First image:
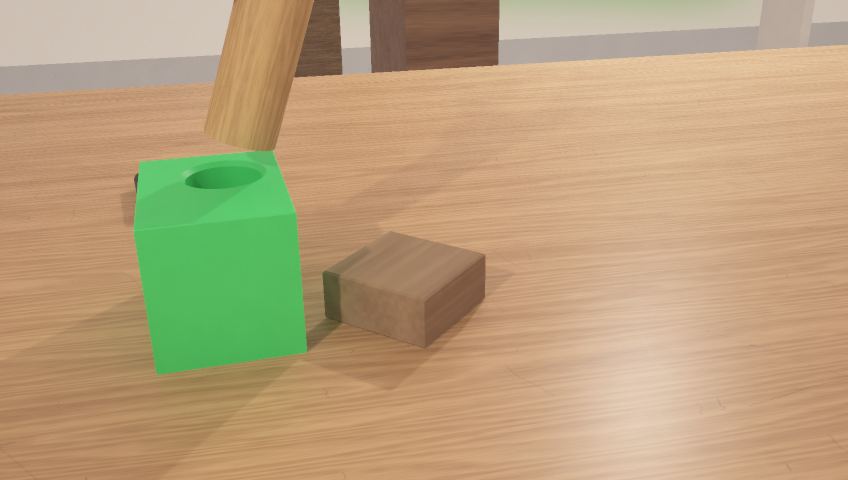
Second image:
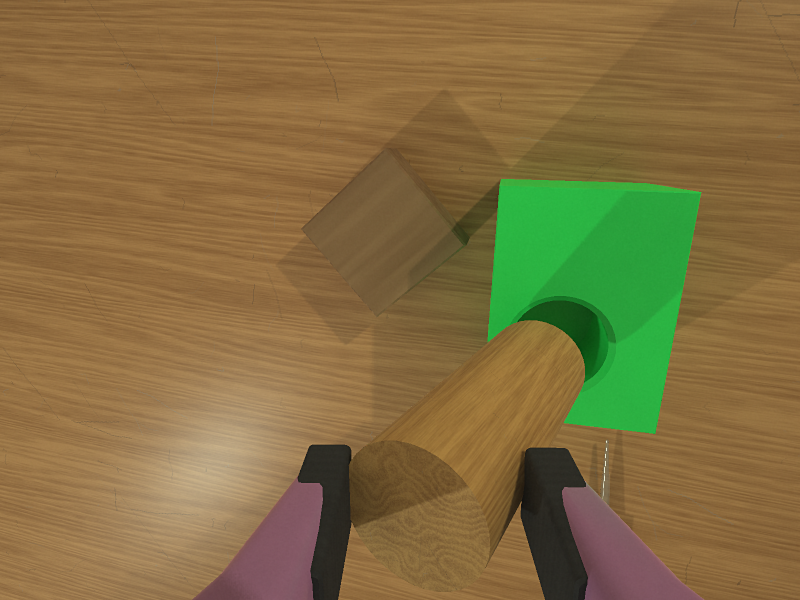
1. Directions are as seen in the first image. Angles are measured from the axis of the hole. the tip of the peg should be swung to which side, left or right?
right

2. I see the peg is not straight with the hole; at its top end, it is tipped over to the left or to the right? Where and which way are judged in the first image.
It is tipped to the right.

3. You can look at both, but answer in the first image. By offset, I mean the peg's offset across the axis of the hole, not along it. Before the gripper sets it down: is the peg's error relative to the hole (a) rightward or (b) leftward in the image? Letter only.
a

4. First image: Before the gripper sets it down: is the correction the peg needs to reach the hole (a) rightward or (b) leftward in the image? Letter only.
b

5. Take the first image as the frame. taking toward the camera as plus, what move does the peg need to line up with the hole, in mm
+2 mm

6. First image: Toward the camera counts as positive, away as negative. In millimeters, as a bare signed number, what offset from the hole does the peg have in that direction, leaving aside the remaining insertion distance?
-2

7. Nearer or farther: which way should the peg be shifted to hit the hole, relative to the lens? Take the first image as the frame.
Nearer
